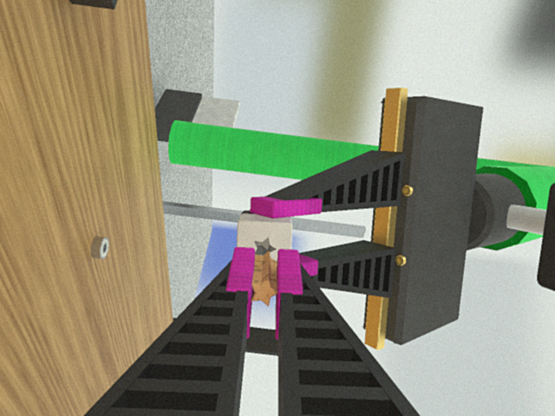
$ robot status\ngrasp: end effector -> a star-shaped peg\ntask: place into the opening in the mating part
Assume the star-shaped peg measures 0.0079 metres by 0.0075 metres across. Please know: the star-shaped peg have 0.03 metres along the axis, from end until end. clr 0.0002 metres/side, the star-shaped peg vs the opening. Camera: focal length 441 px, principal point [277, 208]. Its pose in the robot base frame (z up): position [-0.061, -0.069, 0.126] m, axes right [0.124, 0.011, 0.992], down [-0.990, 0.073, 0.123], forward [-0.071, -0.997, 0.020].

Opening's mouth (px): [264, 248]
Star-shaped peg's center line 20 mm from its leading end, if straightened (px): [264, 280]
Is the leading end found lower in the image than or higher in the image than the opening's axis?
Lower
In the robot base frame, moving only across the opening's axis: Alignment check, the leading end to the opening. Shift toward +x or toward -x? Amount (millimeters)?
+x, 2.2 mm
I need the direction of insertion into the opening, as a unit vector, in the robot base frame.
[0.08, -1.00, -0.01]
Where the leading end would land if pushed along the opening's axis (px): [265, 254]
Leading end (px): [265, 261]
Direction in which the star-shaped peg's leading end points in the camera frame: [-0.01, -0.15, 0.99]
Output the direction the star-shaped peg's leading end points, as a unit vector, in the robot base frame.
[0.08, -1.00, -0.01]
